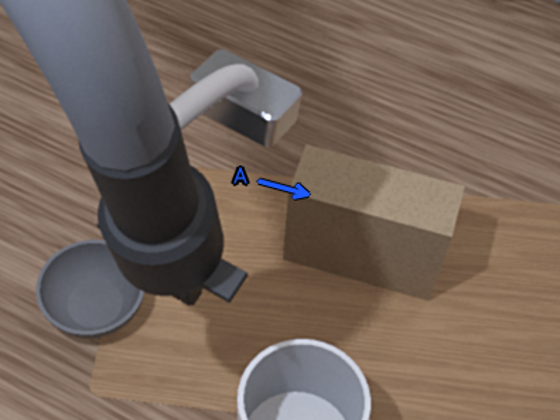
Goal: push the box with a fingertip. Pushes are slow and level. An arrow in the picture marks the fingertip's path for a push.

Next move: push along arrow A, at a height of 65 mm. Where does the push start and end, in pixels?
From (259, 181) to (307, 194)

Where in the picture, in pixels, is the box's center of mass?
(369, 224)

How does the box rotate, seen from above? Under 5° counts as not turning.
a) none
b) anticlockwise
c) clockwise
a
